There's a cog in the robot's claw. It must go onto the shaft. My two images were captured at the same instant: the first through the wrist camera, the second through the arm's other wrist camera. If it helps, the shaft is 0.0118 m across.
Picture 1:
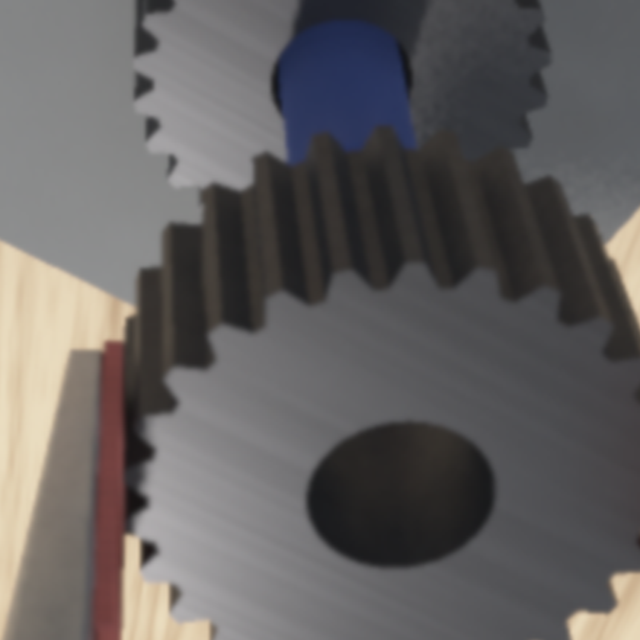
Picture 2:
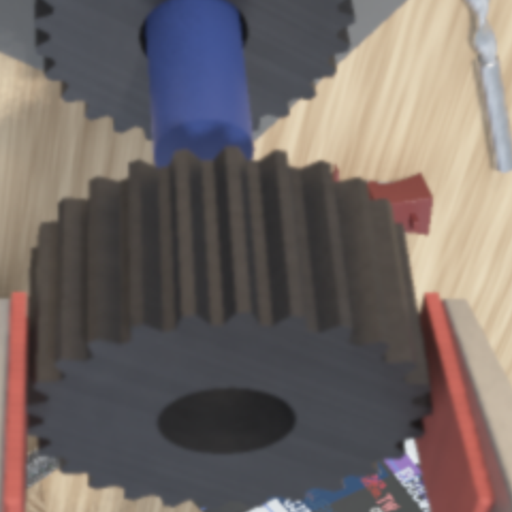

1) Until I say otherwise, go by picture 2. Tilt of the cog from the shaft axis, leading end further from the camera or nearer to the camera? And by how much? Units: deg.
3 degrees nearer
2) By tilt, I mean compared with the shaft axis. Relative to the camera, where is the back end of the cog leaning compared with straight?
Away from the camera
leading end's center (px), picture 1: (373, 343)
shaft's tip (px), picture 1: (358, 199)
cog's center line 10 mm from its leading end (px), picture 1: (387, 419)
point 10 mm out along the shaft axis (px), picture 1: (367, 267)
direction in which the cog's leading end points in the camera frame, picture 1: [-0.02, -0.52, 0.85]
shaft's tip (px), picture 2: (203, 153)
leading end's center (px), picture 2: (216, 264)
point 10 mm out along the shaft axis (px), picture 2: (209, 220)
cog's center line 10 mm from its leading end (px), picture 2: (221, 344)
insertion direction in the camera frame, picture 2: [0.00, -0.76, 0.65]
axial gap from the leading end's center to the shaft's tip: 18 mm
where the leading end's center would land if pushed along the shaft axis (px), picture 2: (205, 142)
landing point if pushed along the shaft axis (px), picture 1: (356, 217)
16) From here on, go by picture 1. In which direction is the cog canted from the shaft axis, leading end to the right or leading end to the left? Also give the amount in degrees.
1 degree left
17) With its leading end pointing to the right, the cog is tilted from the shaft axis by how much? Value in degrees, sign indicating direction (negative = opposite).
-1
